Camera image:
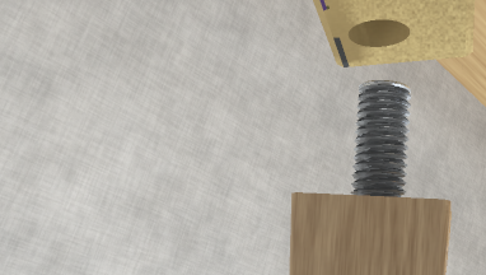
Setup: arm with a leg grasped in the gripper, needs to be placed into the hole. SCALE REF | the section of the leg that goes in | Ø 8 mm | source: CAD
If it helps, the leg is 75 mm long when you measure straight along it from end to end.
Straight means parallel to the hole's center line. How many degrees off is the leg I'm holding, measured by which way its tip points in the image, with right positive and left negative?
7°
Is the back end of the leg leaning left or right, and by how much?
Left, 7°
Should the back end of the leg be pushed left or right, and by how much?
Right, 7°
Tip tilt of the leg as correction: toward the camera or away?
As correction, the tip should be tilted 5° away from the camera.
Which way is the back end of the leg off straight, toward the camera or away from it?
Away from the camera, by 5°.
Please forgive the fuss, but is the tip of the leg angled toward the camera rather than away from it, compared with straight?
Yes
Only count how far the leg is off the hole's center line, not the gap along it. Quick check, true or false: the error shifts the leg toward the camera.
False
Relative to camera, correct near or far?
Near
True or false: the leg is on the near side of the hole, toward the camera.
False
